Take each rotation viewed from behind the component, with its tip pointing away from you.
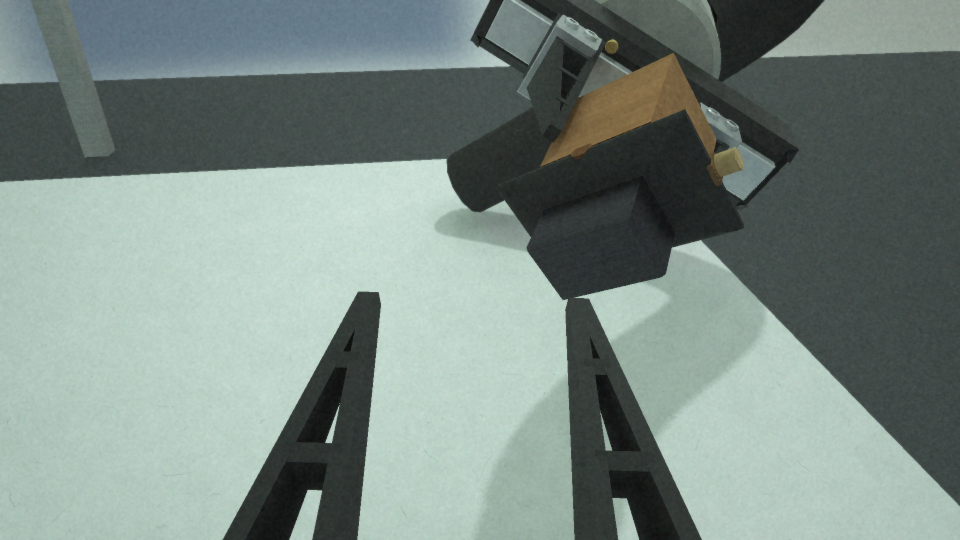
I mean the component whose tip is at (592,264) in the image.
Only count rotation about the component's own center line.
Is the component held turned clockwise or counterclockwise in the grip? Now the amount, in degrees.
29° counterclockwise
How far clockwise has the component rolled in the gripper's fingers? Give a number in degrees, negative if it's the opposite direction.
-29
